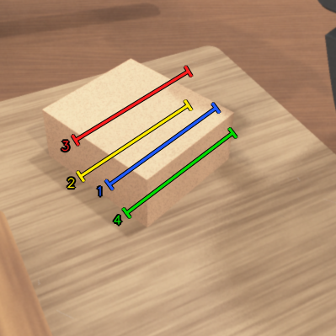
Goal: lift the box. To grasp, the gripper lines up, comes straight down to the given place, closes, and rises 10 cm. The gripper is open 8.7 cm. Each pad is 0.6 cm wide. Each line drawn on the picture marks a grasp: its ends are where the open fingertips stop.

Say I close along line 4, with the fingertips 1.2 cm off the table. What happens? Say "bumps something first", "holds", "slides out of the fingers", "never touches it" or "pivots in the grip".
holds
